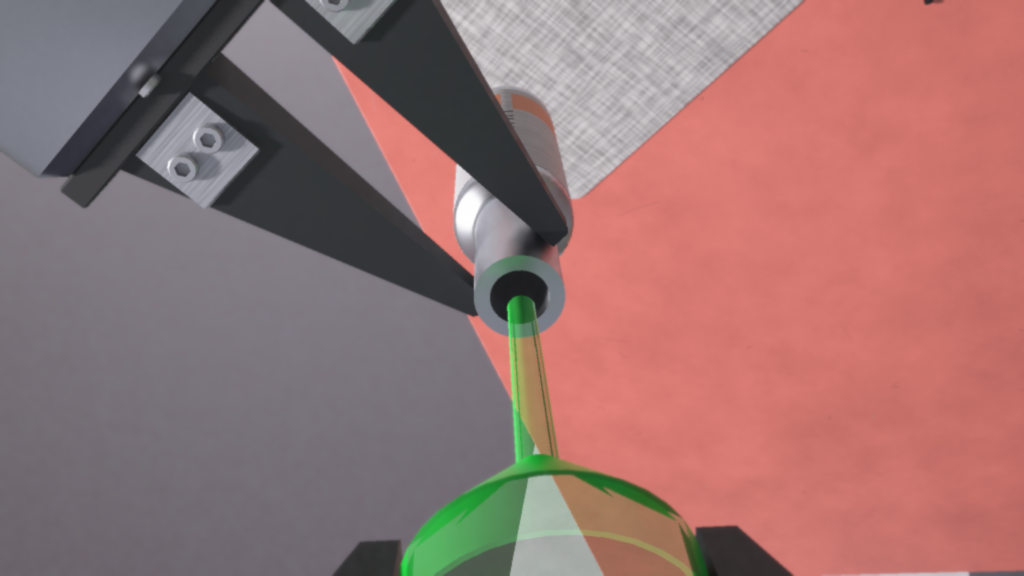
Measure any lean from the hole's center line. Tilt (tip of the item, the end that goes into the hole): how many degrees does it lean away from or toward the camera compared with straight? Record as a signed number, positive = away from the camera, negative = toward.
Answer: -3°

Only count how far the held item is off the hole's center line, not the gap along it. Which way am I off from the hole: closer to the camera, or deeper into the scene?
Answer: Closer to the camera.
